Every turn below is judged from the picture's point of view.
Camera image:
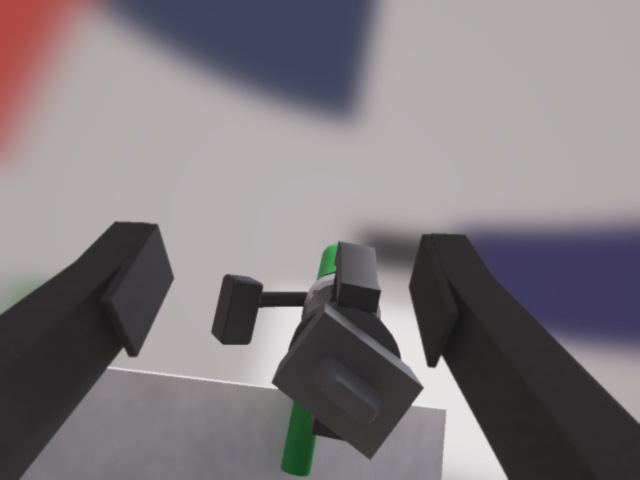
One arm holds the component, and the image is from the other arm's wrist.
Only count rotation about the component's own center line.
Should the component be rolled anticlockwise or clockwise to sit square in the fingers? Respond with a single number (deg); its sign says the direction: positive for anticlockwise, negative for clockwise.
+26
